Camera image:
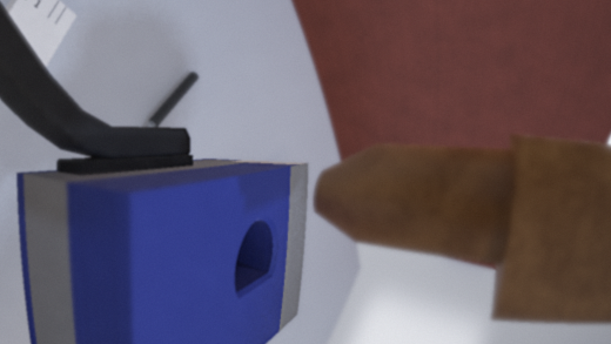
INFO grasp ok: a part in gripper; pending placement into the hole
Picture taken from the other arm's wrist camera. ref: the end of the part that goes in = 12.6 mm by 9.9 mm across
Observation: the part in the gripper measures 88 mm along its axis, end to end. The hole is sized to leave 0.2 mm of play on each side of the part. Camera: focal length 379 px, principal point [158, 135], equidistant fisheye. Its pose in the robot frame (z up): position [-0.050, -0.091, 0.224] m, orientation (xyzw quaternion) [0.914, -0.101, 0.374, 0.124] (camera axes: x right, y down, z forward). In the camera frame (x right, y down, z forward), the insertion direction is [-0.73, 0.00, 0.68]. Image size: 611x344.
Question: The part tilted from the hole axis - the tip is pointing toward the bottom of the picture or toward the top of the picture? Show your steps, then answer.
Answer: Tip at [324, 194]
20 mm back along its center line: [491, 212]
If it were straight, that would be at [490, 203]
The difference has a component of 11.2 px toward the bottom of the picture
At about 9.82 px/mm, that's 11.2 / 9.82 = 1.1 mm
Its rear end leans asin(1.1 / 20) = 3° that way, so its tip points toward the top of the picture
Final answer: up
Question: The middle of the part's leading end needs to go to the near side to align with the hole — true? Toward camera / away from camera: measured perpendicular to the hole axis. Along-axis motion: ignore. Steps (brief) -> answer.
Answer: Tip at [324, 194], hole at [258, 261]
Gap along the axis ≈ 12.3 mm
Pushed straight in, it lands at [238, 186]
Its miss has a component of 32.4 px to the near side
Scale that way ≈ 3.21 px/mm
Offset = 32.4 / 3.21 = 10.1 mm
Final answer: no
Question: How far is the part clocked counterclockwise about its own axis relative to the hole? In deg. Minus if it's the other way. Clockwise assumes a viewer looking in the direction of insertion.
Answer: 1
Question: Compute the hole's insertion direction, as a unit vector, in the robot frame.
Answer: [-0.06, -0.14, -0.99]
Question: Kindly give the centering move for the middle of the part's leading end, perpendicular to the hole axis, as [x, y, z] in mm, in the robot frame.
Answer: [3.2, -13.9, 1.7]
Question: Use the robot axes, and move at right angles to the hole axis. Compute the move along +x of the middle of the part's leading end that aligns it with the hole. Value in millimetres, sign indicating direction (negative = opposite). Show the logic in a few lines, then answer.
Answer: Move toward the bottom of the picture ≈ 10.2 mm, along [-0.53, -0.84, 0.15]
Move to the far side ≈ 10.1 mm, along [0.85, -0.53, 0.02]
x: 10.2 × -0.53 + 10.1 × 0.85 = 3.2 mm
Final answer: 3.2
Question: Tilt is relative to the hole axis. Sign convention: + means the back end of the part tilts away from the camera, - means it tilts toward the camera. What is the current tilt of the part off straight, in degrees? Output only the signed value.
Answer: -6
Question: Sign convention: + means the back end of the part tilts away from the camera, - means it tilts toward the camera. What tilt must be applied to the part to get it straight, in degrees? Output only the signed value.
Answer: +6
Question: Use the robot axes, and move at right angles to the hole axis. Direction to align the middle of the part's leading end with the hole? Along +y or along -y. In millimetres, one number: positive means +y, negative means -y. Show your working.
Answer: Move toward the bottom of the picture ≈ 10.2 mm, along [-0.53, -0.84, 0.15]
Move to the far side ≈ 10.1 mm, along [0.85, -0.53, 0.02]
y: 10.2 × -0.84 + 10.1 × -0.53 = -13.9 mm
Final answer: -13.9
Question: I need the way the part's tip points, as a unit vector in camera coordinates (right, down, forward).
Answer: [-0.64, -0.03, 0.77]
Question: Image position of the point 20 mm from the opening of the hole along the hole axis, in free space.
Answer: [384, 282]
